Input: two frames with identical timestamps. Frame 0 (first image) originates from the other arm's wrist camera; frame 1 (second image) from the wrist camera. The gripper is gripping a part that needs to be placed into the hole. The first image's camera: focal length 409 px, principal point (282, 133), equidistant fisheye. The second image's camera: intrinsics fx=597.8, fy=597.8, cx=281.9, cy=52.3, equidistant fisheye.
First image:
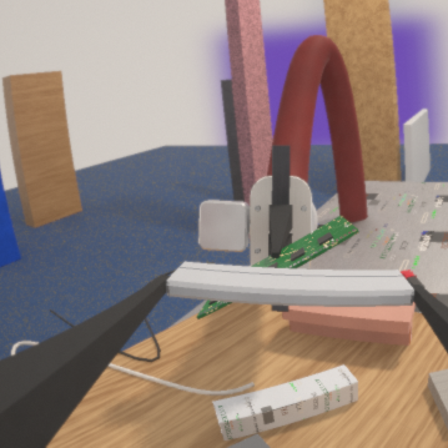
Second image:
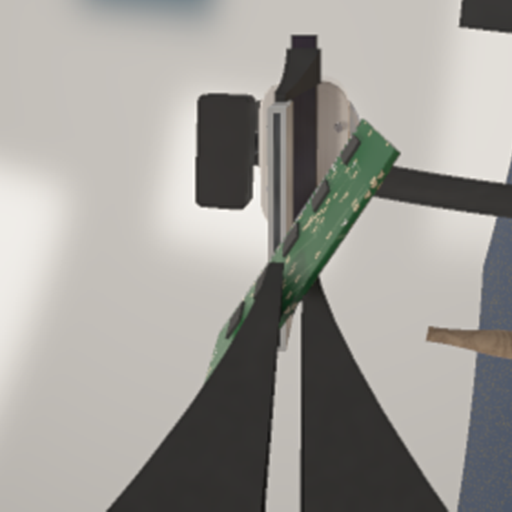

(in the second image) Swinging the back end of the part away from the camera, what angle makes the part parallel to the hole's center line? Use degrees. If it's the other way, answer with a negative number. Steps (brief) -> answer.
Leading end at (290, 232)
50 mm back along its center line: (287, 299)
If it were straight, that would be at (269, 302)
The difference has a component of 7.6 px towards the camera
At about 4.28 px/mm, that's 7.6 / 4.28 = 1.8 mm
Its back end leans asin(1.8 / 50) = 2° that way, so its leading end points away from the camera
Answer: 2
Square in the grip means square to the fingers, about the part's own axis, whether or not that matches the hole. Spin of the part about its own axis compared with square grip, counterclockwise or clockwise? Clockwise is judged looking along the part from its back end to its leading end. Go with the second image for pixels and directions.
clockwise
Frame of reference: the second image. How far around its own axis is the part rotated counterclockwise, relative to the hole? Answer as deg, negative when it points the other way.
-32
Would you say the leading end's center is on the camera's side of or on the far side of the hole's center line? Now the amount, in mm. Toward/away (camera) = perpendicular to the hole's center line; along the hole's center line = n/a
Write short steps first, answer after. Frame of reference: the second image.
The second image: leading end at (290, 232), hole at (277, 237)
The first image: leading end at (276, 277), hole at (290, 275)
Let g be the gap along the axis, d the offset away from the second image's camera, and s the offset to the right in the second image
s ≈ 3.4 mm
In the second image it looks -2.7 mm out along the axis: 0.33 g + 0.95 d - 0.03 s = -2.7
In the first image it looks -6.0 mm across the axis (right is positive): 0.95 d + 0.31 s = -6.0
Solving: g = 13.5 mm, d = -7.4 mm
Answer: camera's side, 7.4 mm
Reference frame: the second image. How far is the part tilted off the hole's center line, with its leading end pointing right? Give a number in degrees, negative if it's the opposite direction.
-4
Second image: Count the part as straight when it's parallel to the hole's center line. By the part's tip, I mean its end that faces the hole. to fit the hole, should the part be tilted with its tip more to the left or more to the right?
right
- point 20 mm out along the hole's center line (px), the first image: (291, 261)
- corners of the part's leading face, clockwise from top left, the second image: (359, 122), (363, 125), (227, 329), (222, 326)
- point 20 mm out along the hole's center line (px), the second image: (269, 258)
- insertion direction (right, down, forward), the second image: [0.10, 0.00, 0.99]
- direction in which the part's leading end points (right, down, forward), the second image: [0.03, 0.01, 1.00]
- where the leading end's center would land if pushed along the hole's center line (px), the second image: (294, 219)
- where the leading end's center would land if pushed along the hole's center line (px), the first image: (274, 288)
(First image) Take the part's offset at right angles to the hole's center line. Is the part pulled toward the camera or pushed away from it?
pushed
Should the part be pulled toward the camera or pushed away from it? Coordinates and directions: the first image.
pulled
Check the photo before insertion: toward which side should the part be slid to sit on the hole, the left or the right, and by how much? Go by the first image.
The right, 5.6 mm
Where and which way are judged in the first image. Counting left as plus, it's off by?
5.6 mm
